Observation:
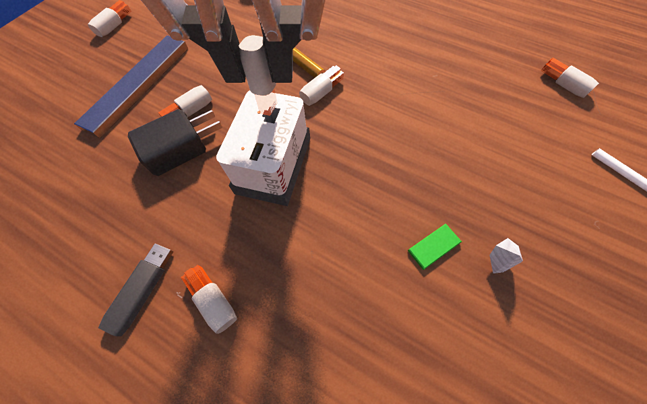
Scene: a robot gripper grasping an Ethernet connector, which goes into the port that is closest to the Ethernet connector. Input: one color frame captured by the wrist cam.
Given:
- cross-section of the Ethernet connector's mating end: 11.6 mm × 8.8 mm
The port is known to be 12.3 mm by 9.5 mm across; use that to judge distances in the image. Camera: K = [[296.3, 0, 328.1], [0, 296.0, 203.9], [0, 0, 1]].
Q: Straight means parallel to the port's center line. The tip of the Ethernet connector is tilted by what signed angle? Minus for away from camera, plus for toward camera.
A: +7°
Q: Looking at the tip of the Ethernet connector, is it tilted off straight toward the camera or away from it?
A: Toward
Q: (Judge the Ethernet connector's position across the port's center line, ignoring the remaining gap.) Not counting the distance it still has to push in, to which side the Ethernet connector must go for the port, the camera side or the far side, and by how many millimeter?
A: To the far side, 1.5 mm.
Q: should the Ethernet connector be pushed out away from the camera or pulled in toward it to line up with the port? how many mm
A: pushed out away from the camera, 1.5 mm
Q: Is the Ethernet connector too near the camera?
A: Yes
